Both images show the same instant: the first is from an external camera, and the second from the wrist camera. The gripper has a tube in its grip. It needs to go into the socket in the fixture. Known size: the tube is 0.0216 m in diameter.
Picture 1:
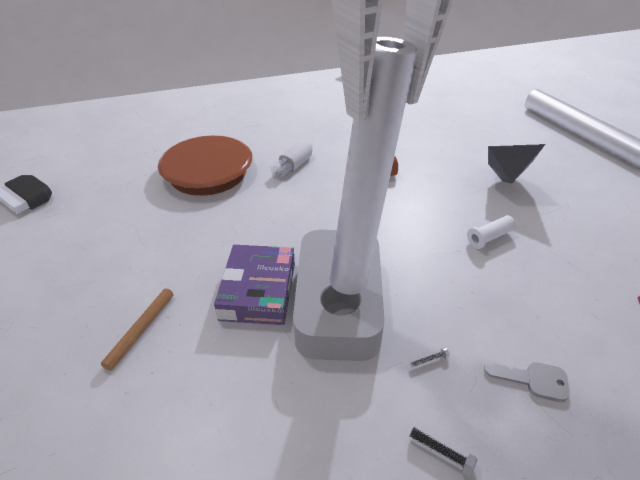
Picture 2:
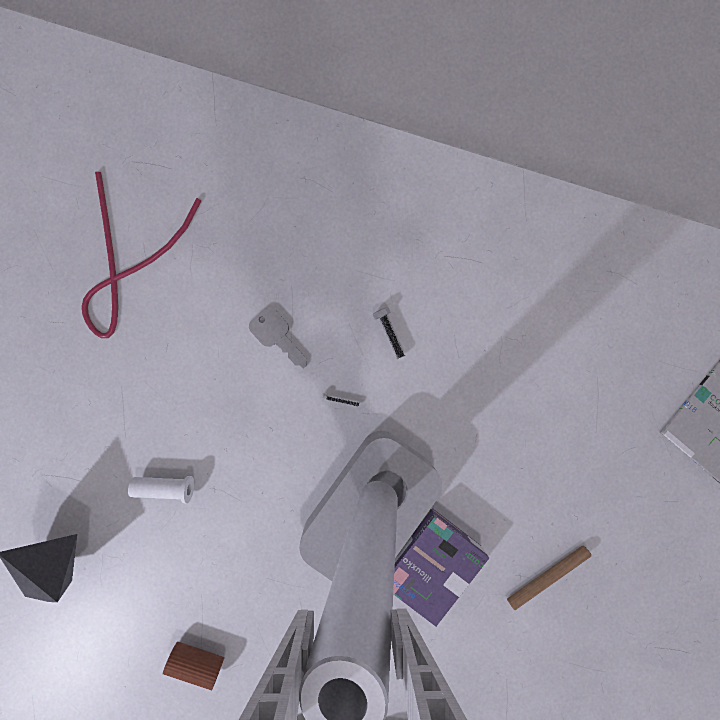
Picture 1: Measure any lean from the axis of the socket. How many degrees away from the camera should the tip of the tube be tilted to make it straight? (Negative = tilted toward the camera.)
5°
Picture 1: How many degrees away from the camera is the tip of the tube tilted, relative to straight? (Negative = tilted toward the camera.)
-5°
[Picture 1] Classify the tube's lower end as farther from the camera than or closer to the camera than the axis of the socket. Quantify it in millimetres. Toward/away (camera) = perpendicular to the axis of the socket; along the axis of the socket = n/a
farther, 4.2 mm
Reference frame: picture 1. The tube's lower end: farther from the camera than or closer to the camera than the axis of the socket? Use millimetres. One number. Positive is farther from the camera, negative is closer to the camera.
+4.2
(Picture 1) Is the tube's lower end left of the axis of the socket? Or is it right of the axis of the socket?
right
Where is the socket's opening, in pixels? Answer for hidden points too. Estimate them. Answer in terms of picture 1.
(340, 298)
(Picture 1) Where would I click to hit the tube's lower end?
(348, 281)
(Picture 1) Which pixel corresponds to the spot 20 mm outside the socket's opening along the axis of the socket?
(341, 275)
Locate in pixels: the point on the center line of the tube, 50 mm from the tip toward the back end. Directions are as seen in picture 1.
(361, 209)
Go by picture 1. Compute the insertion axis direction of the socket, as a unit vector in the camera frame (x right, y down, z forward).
[0.01, 0.73, 0.68]
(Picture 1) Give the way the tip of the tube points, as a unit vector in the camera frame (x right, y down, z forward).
[-0.09, 0.78, 0.61]
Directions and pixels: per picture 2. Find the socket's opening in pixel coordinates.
(386, 491)
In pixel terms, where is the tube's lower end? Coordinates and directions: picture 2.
(378, 500)
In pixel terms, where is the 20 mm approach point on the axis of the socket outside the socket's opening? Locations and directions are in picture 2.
(389, 504)
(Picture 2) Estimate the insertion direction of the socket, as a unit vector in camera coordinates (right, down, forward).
[-0.02, -0.02, 1.00]
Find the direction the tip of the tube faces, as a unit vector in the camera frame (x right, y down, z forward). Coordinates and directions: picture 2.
[0.11, -0.03, 0.99]
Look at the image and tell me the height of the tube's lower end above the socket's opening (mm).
10.9 mm
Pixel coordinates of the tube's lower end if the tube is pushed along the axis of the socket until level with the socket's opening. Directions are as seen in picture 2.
(376, 493)
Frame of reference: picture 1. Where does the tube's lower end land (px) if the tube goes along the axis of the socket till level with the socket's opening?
(347, 293)
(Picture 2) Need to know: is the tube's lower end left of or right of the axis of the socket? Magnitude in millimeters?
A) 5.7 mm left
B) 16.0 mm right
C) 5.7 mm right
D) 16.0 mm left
A
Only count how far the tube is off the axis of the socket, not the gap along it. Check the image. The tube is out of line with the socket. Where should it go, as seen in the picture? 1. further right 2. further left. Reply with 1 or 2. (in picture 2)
1
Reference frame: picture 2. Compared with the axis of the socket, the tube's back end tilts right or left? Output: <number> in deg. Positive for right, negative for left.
-7
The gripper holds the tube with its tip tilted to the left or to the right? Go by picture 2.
The tip is tilted to the right.
